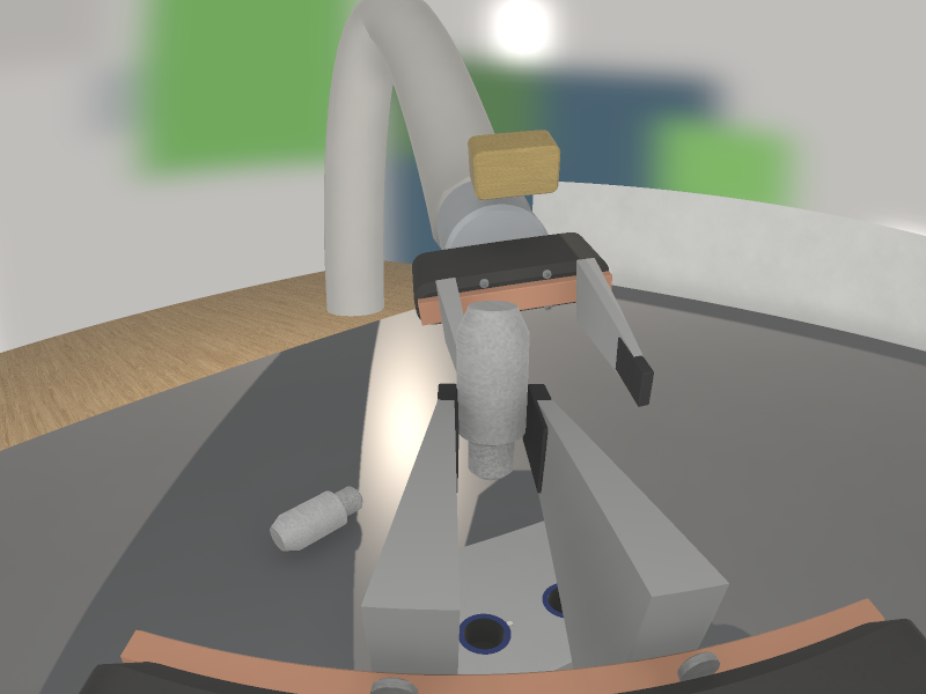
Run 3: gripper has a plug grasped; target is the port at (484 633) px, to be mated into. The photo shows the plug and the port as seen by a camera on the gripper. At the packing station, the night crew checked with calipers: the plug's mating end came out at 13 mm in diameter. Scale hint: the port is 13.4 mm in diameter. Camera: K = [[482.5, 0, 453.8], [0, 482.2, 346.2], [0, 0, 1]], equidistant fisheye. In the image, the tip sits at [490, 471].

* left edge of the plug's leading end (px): [474, 471]
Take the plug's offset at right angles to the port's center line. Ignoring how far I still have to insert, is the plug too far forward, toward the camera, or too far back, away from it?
It's too far back.
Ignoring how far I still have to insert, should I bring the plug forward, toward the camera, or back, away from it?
I should bring it forward.
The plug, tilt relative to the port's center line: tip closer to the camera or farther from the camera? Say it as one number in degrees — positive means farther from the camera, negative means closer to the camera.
-2
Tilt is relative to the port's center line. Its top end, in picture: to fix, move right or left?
right
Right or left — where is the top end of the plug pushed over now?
It is pushed over to the left.
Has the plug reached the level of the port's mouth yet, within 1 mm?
no
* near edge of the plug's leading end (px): [490, 480]
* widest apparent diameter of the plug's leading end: 31 px
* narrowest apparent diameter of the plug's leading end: 17 px
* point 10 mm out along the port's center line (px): [486, 615]
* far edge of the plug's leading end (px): [491, 463]
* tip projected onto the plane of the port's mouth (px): [482, 596]
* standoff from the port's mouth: 54.5 mm
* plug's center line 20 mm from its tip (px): [491, 408]
